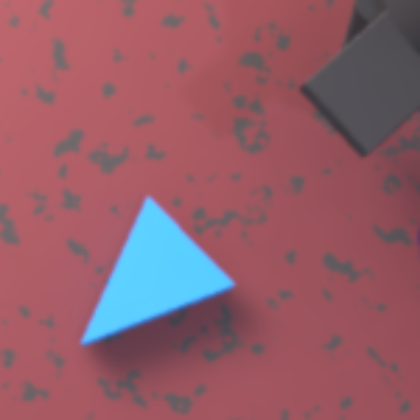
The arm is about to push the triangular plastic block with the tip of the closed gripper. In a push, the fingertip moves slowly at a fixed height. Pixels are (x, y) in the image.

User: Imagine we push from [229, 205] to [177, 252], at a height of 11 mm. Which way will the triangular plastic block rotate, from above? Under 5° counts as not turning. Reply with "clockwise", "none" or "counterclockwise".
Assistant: none
